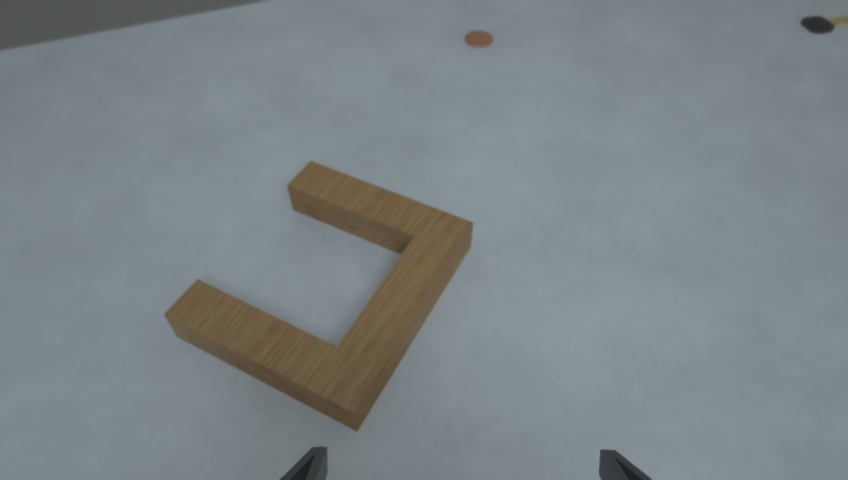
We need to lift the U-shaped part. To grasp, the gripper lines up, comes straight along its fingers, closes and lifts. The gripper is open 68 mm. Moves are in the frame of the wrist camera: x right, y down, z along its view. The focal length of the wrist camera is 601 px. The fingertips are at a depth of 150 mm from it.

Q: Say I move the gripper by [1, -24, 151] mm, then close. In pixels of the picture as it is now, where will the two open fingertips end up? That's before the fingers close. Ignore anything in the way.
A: [377, 301] and [513, 302]

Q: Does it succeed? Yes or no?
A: No
